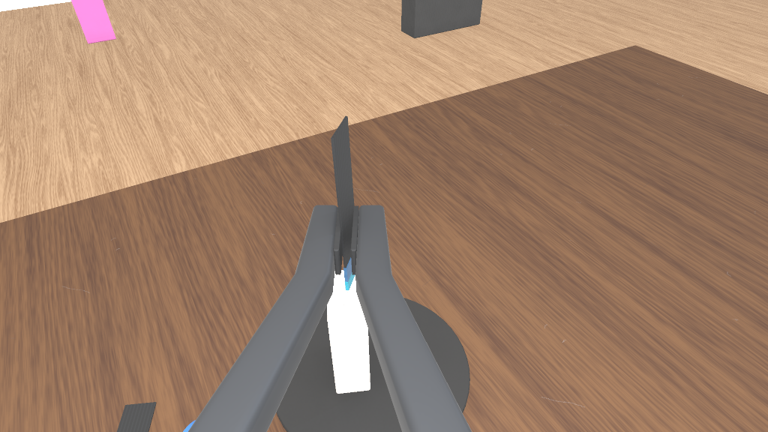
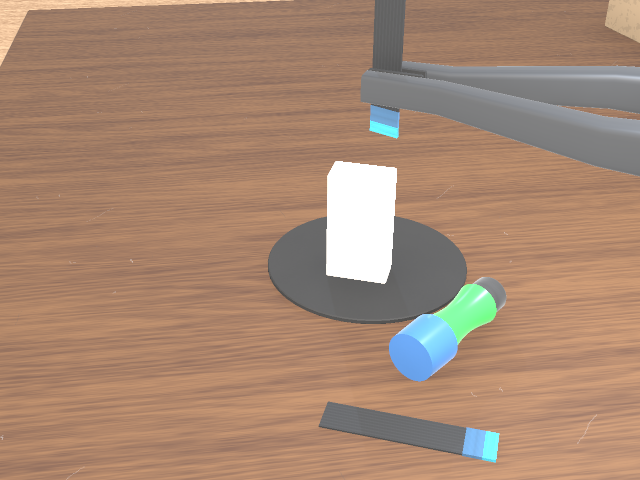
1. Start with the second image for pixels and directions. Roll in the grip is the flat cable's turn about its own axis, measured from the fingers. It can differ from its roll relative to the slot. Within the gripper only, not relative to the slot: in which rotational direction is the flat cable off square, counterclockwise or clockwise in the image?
Clockwise
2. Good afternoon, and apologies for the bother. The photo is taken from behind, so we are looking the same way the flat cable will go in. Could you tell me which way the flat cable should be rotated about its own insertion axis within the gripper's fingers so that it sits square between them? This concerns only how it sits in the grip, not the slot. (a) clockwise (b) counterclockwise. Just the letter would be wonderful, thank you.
b
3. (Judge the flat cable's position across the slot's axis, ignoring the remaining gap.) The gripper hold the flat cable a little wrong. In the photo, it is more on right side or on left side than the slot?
Right side
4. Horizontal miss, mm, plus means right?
7.2 mm
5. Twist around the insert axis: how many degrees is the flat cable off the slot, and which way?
21.3°, clockwise
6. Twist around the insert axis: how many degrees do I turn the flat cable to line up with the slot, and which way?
21.3°, counterclockwise
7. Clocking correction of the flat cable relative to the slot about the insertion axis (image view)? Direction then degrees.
CCW 21.3 deg
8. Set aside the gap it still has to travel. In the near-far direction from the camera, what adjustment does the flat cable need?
Move it nearer the camera.
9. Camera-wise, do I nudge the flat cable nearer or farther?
nearer
